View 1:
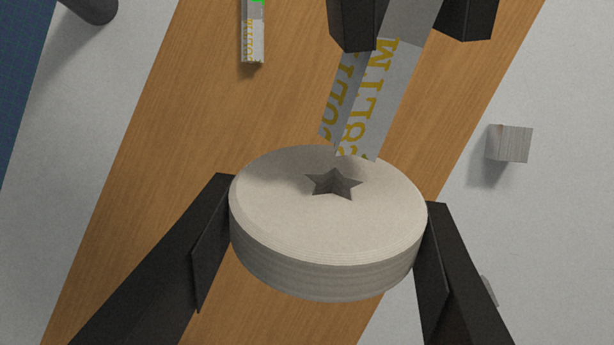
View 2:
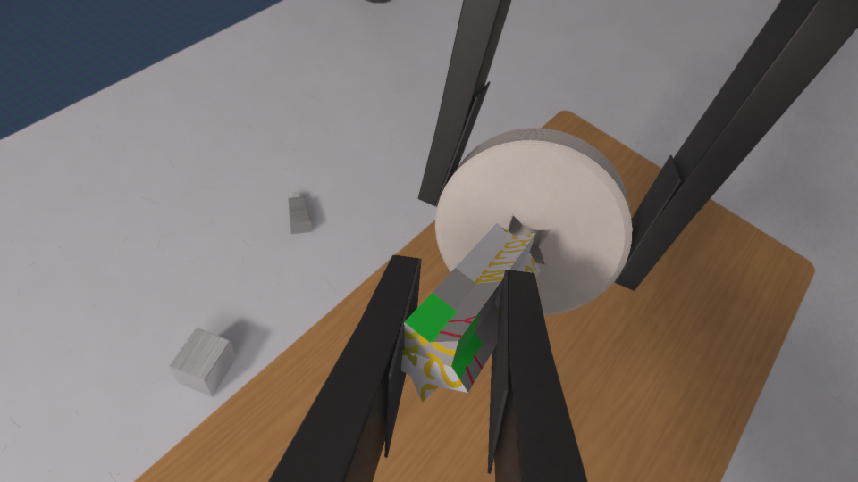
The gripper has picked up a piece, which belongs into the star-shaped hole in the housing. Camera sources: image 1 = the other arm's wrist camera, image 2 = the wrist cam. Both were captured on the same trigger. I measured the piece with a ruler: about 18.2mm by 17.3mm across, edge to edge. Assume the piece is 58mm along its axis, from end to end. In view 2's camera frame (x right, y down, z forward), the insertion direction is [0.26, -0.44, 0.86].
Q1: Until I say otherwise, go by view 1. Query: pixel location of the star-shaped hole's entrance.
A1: [333, 182]

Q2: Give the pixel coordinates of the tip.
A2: [349, 144]

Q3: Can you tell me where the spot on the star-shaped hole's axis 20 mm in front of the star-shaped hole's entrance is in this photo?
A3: [341, 125]

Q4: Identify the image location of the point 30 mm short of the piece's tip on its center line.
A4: [388, 39]

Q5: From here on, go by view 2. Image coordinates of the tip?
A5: [511, 252]

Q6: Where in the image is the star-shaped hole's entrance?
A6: [520, 245]

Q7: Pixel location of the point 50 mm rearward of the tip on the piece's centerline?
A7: [443, 342]

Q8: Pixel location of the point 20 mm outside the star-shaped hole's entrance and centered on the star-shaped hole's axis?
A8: [512, 276]

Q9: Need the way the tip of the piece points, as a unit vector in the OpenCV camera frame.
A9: [0.41, -0.36, 0.84]

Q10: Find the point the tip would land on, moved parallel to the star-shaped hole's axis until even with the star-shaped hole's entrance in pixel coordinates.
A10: [518, 227]

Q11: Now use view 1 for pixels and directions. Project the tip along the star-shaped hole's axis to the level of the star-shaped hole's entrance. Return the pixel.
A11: [342, 193]

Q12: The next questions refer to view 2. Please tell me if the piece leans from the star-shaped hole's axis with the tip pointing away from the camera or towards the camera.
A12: Away

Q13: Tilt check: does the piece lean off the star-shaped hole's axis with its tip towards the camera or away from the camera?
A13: Away

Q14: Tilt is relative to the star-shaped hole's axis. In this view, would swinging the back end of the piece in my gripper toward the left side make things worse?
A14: Yes

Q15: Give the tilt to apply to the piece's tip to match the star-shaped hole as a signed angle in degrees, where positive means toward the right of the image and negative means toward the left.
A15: -10°

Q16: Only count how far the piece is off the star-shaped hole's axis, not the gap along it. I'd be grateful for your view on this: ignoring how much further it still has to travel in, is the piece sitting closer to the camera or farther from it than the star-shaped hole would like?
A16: closer

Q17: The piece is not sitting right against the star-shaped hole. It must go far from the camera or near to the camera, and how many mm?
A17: Far from the camera, by 5.7 mm.

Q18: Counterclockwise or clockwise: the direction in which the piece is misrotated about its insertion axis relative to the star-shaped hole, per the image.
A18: counterclockwise

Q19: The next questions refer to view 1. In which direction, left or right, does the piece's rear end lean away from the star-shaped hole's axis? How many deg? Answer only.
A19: Right, 10°

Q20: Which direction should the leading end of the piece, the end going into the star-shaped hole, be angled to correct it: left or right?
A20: right
